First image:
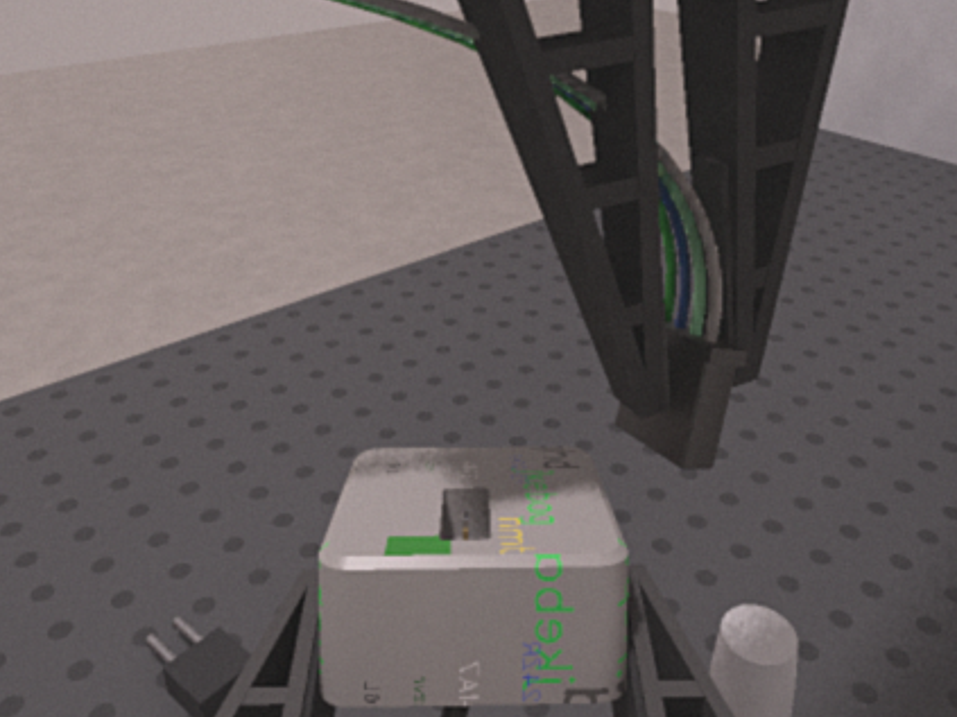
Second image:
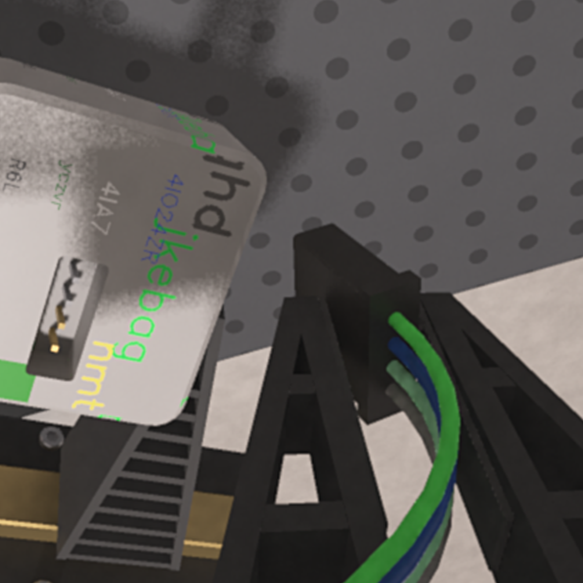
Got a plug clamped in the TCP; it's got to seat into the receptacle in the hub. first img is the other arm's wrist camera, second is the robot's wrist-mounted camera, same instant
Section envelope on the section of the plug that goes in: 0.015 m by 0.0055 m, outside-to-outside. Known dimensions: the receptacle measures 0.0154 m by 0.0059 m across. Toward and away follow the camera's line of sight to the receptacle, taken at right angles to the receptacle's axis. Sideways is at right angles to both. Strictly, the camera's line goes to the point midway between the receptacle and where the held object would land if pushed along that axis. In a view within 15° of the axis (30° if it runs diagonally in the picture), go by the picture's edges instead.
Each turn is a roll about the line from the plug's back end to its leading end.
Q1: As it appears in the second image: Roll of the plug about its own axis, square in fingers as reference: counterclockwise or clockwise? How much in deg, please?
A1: Counterclockwise, 5°
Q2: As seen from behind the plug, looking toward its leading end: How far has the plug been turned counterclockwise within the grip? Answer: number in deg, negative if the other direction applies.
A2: +5
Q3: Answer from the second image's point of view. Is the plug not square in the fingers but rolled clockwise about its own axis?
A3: No
